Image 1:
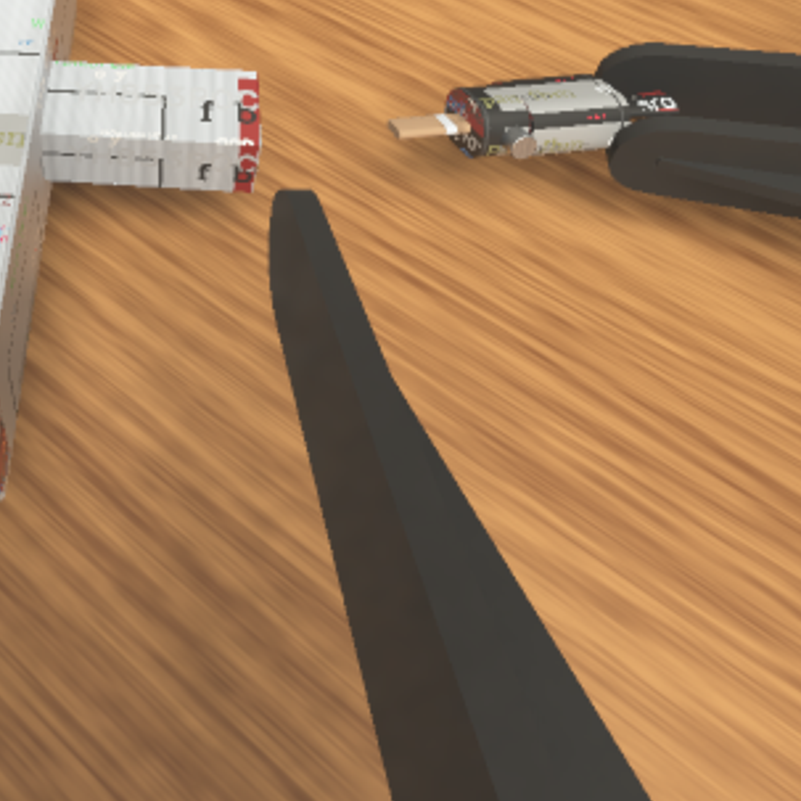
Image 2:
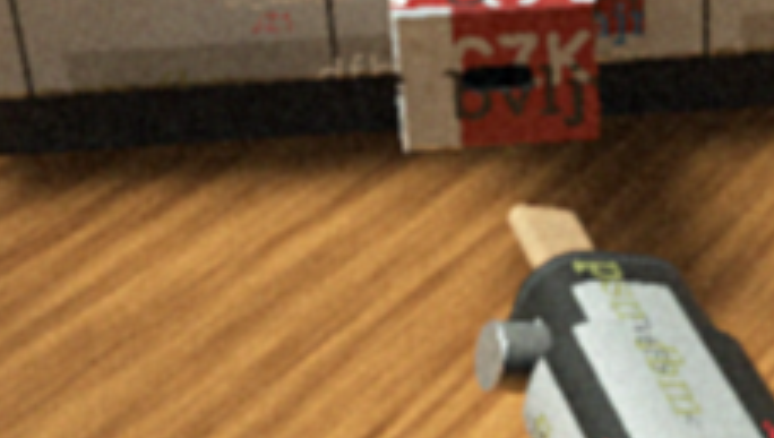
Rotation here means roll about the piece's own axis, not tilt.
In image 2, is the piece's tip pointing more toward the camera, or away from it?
Away

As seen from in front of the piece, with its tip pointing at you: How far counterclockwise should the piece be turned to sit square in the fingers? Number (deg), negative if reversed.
-22
